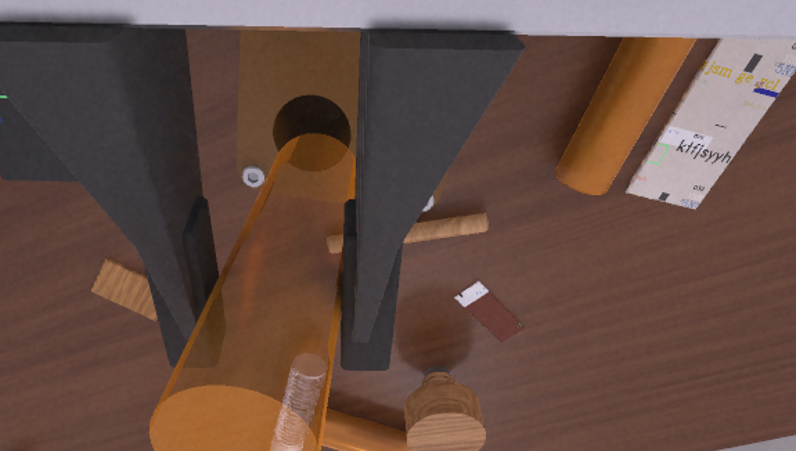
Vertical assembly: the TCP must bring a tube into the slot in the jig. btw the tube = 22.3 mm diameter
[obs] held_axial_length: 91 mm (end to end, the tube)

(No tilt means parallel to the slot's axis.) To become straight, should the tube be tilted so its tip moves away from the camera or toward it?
It should be tilted so its tip moves toward the camera.
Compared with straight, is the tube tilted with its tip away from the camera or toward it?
It's tilted with its tip away from the camera.
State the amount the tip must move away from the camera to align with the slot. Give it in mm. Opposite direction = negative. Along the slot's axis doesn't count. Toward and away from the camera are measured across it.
1
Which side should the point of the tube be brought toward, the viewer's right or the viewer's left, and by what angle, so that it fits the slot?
The viewer's left, 4°
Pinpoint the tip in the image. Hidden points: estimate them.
(316, 175)
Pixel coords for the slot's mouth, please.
(311, 135)
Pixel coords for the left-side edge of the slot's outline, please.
(273, 127)
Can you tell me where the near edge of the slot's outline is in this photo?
(318, 95)
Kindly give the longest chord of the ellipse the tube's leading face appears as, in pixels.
78 px
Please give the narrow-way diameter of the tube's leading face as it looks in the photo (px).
73 px
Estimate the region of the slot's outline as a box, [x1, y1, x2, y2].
[273, 94, 350, 171]
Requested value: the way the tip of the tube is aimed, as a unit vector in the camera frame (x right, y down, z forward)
[0.09, -0.60, 0.79]
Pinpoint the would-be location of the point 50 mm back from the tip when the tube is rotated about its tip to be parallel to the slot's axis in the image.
(300, 290)
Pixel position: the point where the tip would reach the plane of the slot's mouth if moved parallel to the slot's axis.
(322, 135)
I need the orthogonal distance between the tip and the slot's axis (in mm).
3 mm
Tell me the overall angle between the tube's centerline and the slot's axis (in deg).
4 deg
